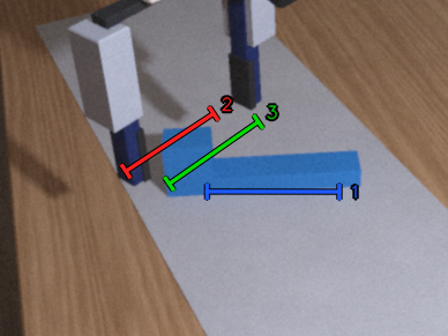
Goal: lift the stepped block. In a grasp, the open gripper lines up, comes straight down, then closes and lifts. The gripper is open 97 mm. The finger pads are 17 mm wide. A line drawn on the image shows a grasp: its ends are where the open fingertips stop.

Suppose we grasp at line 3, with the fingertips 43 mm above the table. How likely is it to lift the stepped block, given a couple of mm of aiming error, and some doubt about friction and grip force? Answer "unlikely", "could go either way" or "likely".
unlikely
